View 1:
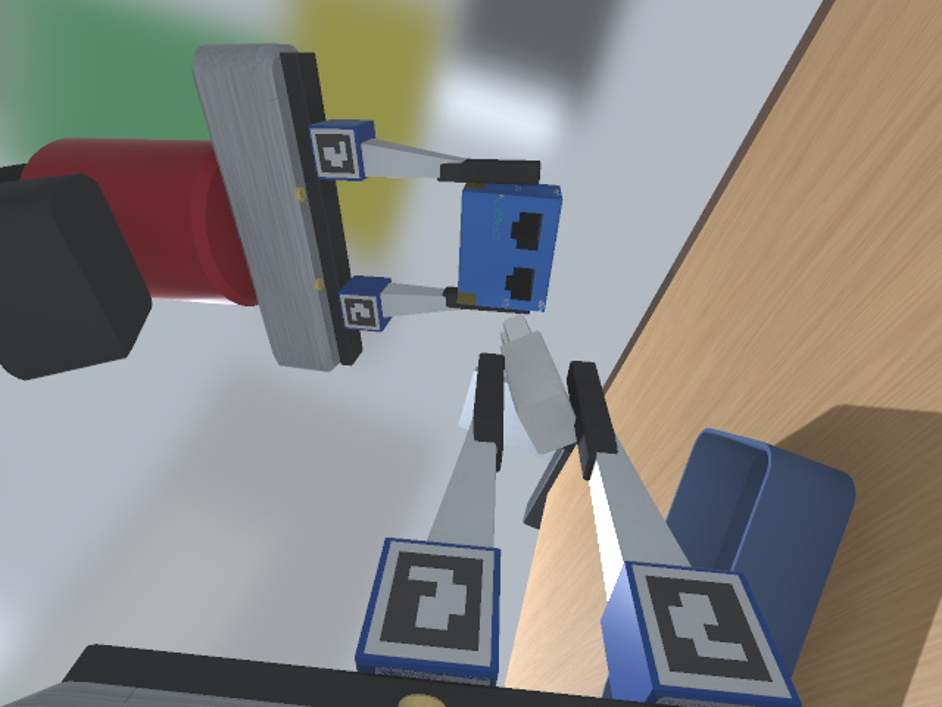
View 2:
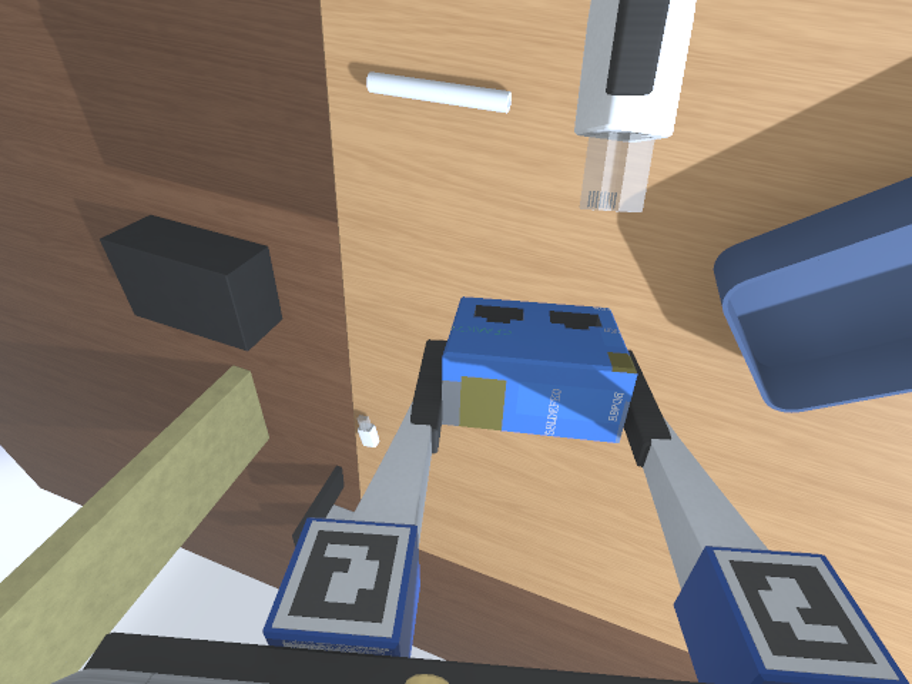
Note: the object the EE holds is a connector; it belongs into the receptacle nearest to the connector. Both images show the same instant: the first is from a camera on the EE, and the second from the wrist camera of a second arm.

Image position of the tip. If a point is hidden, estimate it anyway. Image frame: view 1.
(519, 331)
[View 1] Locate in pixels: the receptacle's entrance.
(522, 284)
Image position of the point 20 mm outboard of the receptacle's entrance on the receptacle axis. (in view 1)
(521, 311)
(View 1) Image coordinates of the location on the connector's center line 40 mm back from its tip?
(549, 420)
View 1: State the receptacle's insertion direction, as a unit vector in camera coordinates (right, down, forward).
[0.11, -0.55, 0.83]
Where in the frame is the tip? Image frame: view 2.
(610, 210)
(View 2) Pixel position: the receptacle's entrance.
(574, 318)
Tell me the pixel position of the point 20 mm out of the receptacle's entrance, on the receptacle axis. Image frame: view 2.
(588, 239)
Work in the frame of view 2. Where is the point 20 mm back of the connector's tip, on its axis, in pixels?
(625, 109)
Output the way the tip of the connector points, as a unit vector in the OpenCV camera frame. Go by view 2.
[-0.06, 0.95, 0.29]
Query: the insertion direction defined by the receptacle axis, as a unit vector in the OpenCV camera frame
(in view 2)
[-0.03, 0.88, 0.48]
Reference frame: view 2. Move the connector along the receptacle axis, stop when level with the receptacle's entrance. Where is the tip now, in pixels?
(589, 319)
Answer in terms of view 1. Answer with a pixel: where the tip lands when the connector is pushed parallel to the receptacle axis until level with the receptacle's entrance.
(521, 293)
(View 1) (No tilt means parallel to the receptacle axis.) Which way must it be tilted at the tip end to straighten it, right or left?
right
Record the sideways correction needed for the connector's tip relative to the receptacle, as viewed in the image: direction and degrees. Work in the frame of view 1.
Right, 12°
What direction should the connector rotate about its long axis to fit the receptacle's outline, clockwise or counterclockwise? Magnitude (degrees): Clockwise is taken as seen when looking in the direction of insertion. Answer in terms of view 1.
Clockwise, 28°
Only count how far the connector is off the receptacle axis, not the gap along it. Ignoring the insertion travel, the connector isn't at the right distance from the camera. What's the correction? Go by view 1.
Bring it closer to the camera.
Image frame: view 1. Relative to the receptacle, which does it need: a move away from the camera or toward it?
toward
